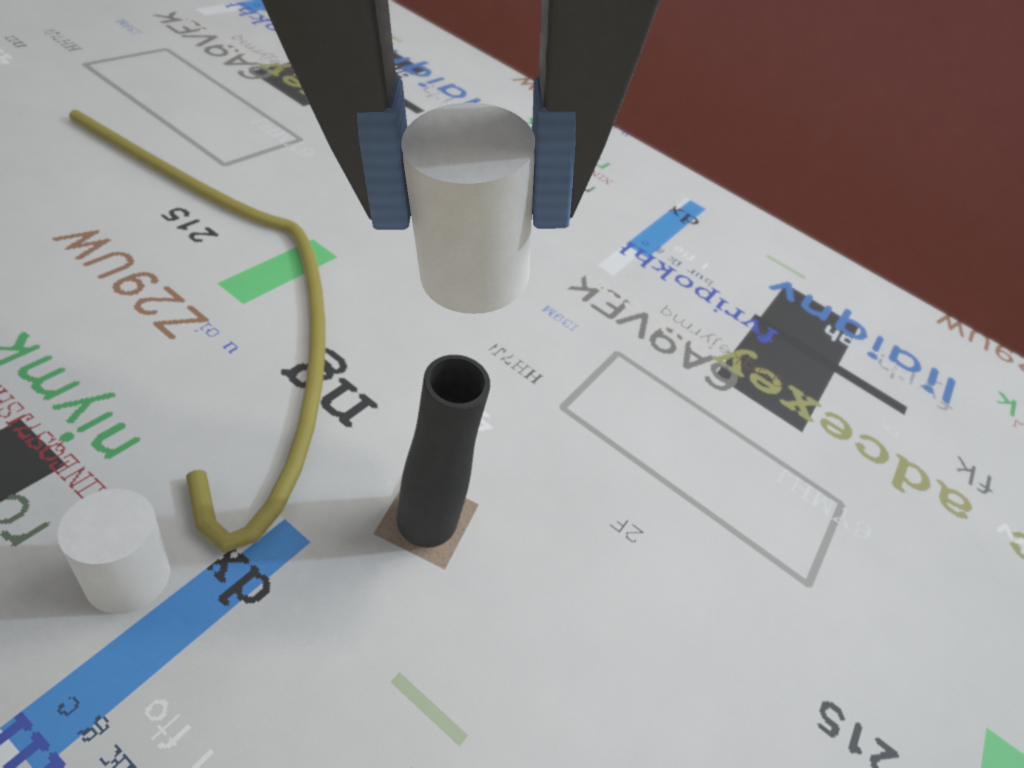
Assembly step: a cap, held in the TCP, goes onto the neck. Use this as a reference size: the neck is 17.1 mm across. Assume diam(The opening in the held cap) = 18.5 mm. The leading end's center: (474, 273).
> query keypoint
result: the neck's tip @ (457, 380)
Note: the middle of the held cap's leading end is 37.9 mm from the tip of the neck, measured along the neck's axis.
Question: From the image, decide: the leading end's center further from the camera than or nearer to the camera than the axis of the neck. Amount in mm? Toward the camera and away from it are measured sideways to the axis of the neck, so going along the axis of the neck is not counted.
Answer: 1 mm nearer
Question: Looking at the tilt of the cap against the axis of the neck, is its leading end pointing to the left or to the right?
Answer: Right
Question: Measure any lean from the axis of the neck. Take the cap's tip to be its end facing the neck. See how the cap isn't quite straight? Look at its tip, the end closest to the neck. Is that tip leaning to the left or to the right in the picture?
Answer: Right
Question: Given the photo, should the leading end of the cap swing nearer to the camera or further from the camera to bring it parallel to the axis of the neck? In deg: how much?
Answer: 2 deg nearer
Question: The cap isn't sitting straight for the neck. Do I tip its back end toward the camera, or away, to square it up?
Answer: Away
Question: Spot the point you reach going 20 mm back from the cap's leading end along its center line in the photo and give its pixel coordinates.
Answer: (471, 194)
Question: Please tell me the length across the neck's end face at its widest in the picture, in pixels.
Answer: 68
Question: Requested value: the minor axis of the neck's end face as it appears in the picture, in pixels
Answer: 54
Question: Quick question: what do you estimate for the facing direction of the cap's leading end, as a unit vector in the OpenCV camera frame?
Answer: [-0.01, 0.58, 0.82]
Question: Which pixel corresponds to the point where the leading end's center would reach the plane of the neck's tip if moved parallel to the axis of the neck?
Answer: (452, 381)
